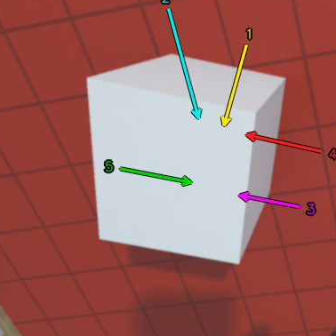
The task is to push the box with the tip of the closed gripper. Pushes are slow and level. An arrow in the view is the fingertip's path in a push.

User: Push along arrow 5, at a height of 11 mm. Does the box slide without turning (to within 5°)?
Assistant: No.
